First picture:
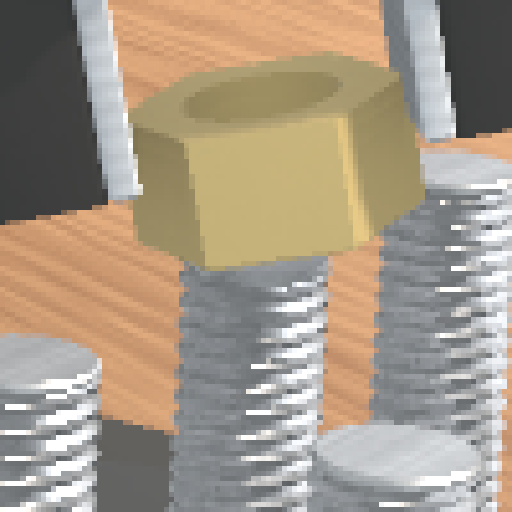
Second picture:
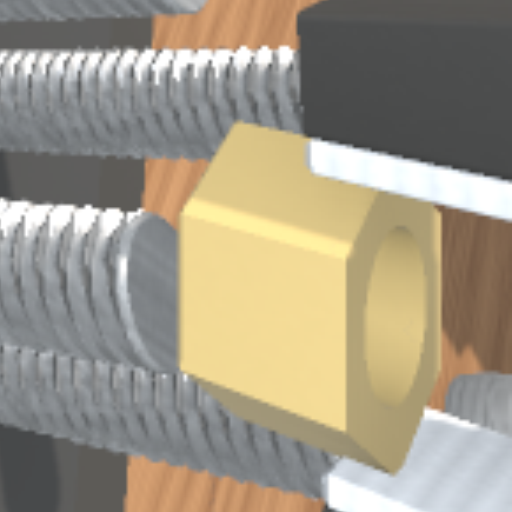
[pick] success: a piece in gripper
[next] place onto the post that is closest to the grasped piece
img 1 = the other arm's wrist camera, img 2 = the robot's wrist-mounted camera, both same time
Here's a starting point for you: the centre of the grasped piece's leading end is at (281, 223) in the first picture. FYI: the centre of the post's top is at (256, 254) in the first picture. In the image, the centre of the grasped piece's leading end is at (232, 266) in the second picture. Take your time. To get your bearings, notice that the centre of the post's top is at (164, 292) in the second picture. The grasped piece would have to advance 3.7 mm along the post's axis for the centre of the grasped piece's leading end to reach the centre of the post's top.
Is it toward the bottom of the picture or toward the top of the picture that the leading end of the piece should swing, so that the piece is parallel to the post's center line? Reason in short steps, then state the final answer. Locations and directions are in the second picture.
Leading end at (232, 266)
10 mm back along its center line: (393, 315)
If it were straight, that would be at (387, 284)
The difference has a component of 31.1 px toward the bottom of the picture
At about 15.7 px/mm, that's 31.1 / 15.7 = 2.0 mm
Its rear end leans asin(2.0 / 10) = 12° that way, so its leading end points toward the top of the picture
Answer: Down

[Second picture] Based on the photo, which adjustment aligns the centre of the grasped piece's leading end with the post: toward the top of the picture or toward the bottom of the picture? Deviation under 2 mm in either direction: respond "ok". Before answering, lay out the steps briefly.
Leading end at (232, 266), post at (164, 292)
Gap along the axis ≈ 3.7 mm
Pushed straight on, it lands at (182, 260)
Its miss has a component of 34.9 px toward the top of the picture
Scale that way ≈ 13.94 px/mm
Offset = 34.9 / 13.94 = 2.5 mm
Answer: Down

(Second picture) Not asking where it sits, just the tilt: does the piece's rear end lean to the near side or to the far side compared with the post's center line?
Far side
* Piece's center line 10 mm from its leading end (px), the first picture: (261, 98)
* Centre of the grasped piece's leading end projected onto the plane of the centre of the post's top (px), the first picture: (278, 269)

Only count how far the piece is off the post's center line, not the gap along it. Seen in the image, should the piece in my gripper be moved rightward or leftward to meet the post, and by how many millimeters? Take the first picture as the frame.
Leftward, 1.8 mm

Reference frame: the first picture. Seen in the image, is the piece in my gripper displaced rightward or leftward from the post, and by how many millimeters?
Rightward, 1.8 mm

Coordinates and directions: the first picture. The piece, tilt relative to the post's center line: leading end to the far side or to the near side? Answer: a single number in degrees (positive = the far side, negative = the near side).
+2

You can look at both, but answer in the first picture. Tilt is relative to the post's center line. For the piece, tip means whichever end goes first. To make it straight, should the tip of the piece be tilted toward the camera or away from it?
The tip should be tilted 2° toward the camera.
